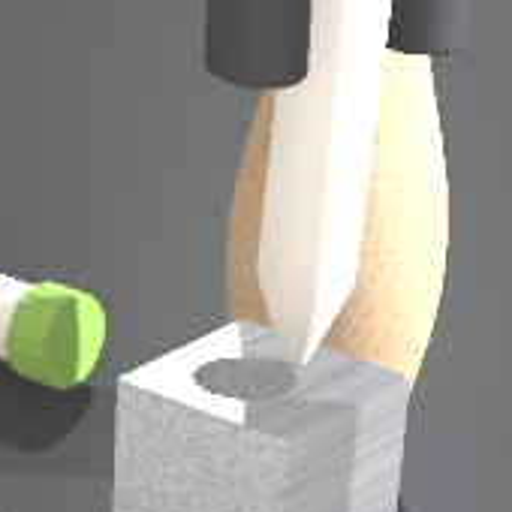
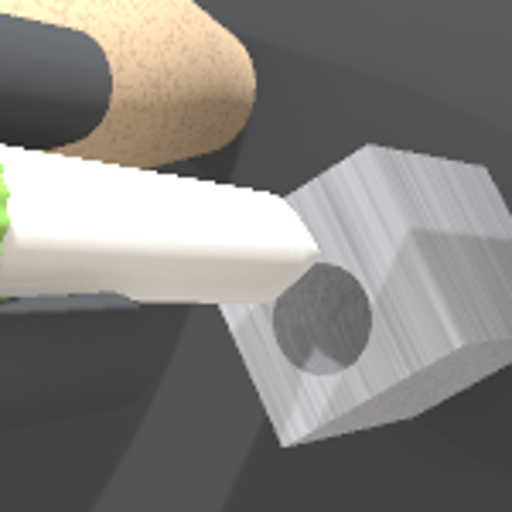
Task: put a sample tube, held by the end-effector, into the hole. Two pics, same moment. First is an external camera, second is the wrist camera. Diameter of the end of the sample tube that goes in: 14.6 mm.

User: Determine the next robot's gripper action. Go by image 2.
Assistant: Tilt the sample tube's rear end 2 deg toward the bottom of the picture, pivoting on its tip. Shift the sample tube 9 mm toward the bottom of the picture and 1 mm to the near side. Then guide it straight in.
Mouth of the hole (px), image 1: (244, 378)
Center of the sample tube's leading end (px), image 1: (295, 359)
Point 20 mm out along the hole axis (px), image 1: (252, 252)
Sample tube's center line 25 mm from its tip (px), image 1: (314, 201)
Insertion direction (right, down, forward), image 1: [-0.03, 0.85, 0.53]
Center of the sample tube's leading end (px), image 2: (307, 253)
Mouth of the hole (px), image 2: (321, 319)
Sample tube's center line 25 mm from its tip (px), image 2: (199, 242)
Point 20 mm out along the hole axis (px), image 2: (238, 324)
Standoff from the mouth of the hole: 1 mm
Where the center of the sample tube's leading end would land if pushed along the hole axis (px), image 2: (311, 253)
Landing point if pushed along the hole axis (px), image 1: (295, 366)
